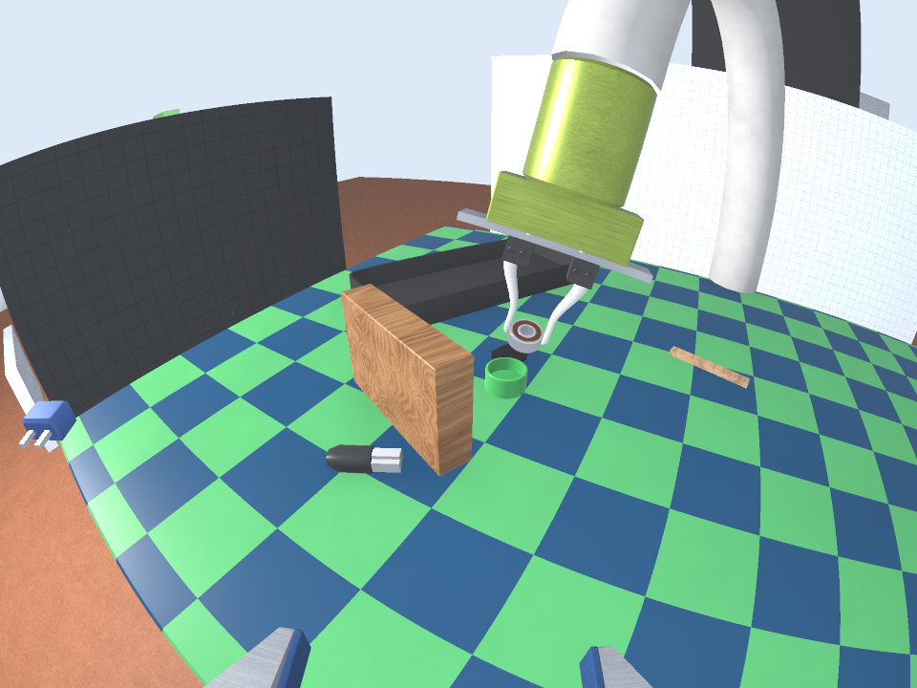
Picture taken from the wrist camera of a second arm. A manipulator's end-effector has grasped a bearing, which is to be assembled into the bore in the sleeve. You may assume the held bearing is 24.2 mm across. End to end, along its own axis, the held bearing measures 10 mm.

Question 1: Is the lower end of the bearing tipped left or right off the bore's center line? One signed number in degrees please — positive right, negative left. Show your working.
Lower end at [524, 340]
10 mm back along its center line: [527, 330]
If it were straight, that would be at [525, 327]
The difference has a component of 1.8 px right
At about 1.44 px/mm, that's 1.8 / 1.44 = 1.2 mm
Its back end leans asin(1.2 / 10) = 7° that way, so its lower end points left
Final answer: -7
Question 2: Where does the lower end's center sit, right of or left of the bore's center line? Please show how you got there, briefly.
Lower end at [524, 340], bore at [506, 368]
Gap along the axis ≈ 6.0 mm
Pushed straight in, it lands at [523, 347]
Its miss has a component of 15.2 px right
Scale that way ≈ 1.46 px/mm
Offset = 15.2 / 1.46 = 10.4 mm
Final answer: Right
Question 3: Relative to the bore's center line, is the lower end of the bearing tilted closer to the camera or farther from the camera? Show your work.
Lower end at [524, 340]
10 mm back along its center line: [527, 330]
If it were straight, that would be at [525, 327]
The difference has a component of 2.0 px closer to the camera
At about 0.69 px/mm, that's 2.0 / 0.69 = 2.9 mm
Its back end leans asin(2.9 / 10) = 17° that way, so its lower end points farther from the camera
Final answer: Farther
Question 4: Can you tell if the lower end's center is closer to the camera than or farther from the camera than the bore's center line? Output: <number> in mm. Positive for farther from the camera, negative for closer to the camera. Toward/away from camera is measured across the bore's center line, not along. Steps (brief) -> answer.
Lower end at [524, 340], bore at [506, 368]
Gap along the axis ≈ 6.0 mm
Pushed straight in, it lands at [523, 347]
Its miss has a component of 22.3 px farther from the camera
Scale that way ≈ 0.78 px/mm
Offset = 22.3 / 0.78 = 28.6 mm
Final answer: 28.6
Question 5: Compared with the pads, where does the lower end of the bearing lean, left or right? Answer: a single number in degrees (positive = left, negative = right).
-3
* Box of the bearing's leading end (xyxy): [507, 327, 540, 353]
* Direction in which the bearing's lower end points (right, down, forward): [-0.06, 0.67, 0.74]
